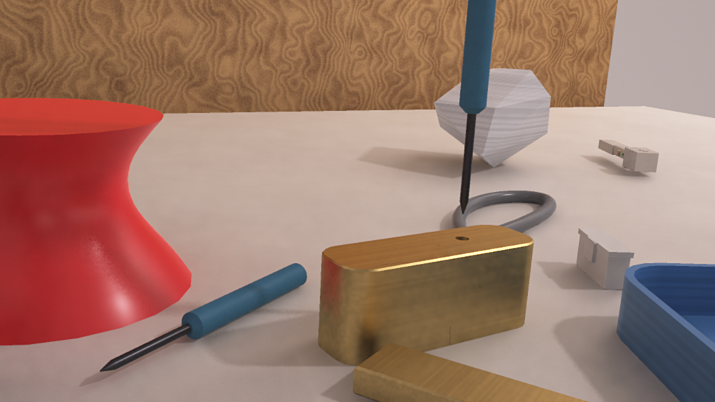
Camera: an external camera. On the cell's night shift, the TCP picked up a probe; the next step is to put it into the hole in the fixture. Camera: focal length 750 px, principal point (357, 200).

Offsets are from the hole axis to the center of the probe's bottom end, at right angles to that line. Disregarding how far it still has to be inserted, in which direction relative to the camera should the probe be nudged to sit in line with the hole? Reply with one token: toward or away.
toward
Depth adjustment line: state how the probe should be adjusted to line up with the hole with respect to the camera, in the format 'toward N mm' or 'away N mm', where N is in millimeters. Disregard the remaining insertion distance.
toward 4.7 mm
